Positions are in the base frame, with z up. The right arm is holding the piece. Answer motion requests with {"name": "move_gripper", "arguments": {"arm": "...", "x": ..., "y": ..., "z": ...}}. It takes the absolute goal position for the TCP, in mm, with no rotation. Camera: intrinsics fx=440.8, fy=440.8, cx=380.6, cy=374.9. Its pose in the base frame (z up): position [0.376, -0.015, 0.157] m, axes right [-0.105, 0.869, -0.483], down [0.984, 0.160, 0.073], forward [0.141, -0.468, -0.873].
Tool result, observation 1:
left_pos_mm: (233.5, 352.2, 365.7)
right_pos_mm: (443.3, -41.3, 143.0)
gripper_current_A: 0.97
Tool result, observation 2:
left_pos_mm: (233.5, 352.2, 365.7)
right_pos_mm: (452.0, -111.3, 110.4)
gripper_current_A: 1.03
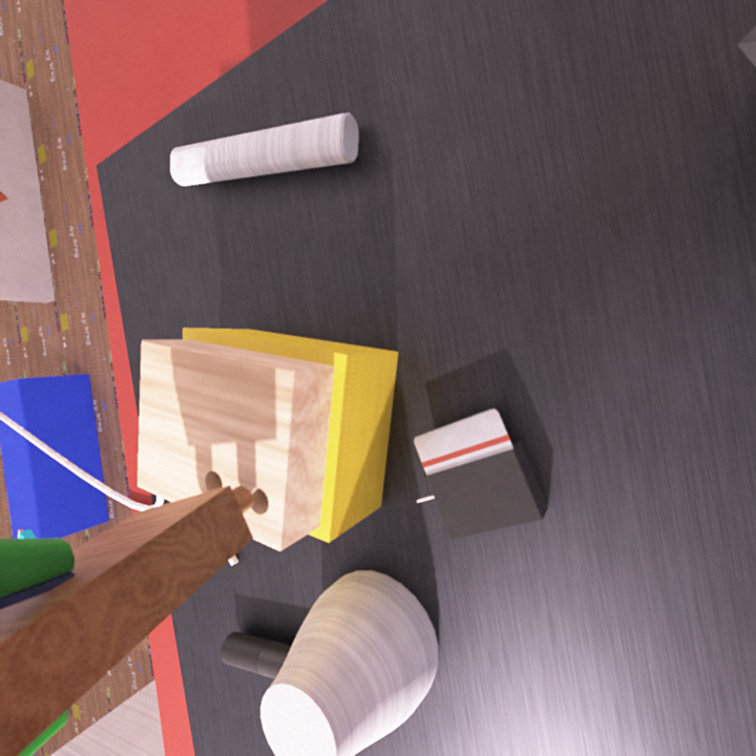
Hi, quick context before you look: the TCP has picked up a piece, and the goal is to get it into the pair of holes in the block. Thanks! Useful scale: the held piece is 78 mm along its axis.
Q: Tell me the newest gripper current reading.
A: 1.03 A
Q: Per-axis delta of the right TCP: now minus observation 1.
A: (8.7, -70.0, -32.6)
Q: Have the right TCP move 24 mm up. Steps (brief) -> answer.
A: Now at (452.0, -111.3, 110.4)
Move by (0.0, 0.0, 24.0)
x: 452.0 + 0.0 = 452.0
y: -111.3 + 0.0 = -111.3
z: 110.4 + 24.0 = 134.4
Final answer: {"name": "move_gripper", "arguments": {"arm": "right", "x": 452.0, "y": -111.3, "z": 134.4}}
